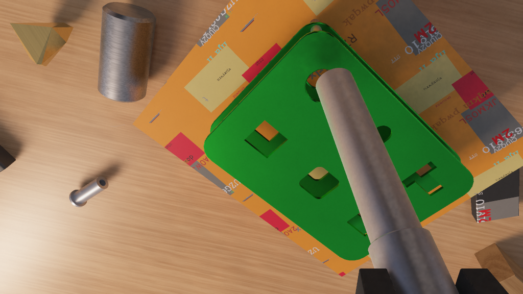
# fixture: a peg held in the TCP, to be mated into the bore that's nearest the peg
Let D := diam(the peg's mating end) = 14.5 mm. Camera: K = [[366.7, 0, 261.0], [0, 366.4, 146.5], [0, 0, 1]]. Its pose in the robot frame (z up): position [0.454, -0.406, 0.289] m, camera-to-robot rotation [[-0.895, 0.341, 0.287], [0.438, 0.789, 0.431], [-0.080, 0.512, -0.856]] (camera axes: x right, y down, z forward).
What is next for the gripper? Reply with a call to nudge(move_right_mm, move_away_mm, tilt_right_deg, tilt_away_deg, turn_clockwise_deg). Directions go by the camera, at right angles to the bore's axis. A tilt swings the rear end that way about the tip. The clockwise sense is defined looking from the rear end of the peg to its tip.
nudge(-4.6, 7.8, -7, -23, 0)
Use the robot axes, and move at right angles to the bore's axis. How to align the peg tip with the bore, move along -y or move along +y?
+y
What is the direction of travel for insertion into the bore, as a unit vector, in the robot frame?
[0.00, 0.00, -1.00]
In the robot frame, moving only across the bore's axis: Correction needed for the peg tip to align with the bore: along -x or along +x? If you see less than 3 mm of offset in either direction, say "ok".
+x
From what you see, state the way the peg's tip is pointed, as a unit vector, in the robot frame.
[0.05, -0.41, -0.91]
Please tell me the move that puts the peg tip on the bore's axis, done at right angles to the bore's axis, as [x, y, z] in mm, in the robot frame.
[5.9, 6.9, 0.0]
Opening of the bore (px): (323, 86)
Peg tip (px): (334, 82)
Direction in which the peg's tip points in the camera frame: [-0.15, -0.77, 0.62]
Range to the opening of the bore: 16.6 cm
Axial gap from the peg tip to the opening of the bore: 18.7 mm
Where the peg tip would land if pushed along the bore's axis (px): (330, 67)
